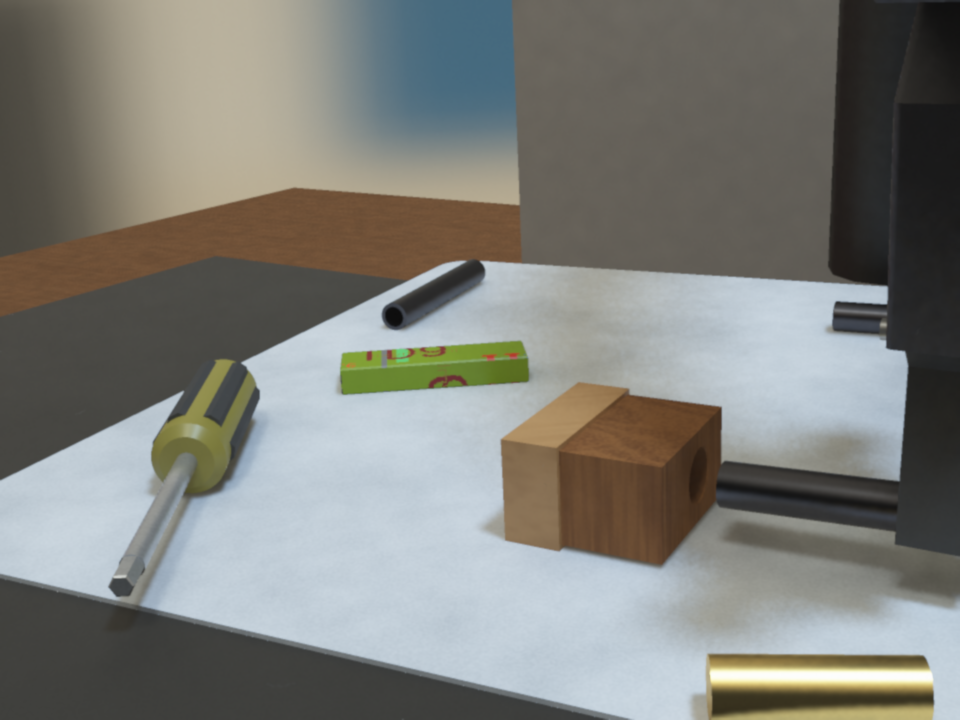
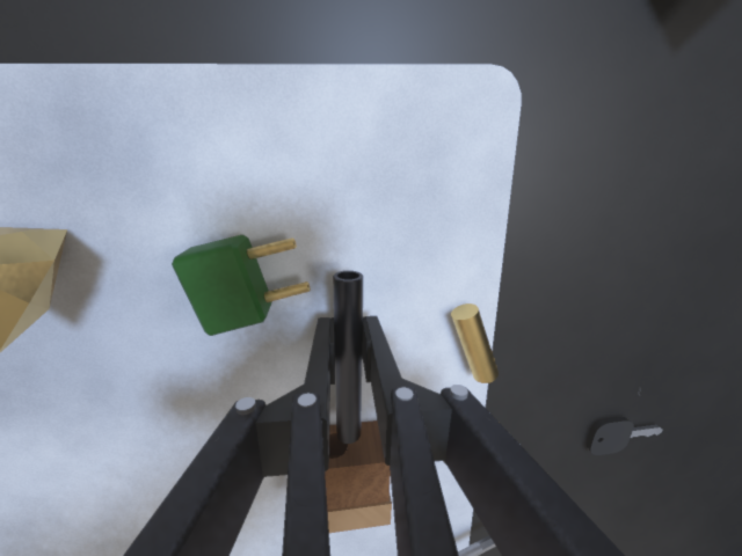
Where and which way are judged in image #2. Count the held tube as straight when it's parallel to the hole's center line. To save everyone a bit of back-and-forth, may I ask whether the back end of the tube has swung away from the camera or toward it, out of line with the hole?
Toward
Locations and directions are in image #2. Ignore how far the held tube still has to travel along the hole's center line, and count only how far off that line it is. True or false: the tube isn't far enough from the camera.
True
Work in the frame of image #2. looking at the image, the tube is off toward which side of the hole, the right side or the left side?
the right side
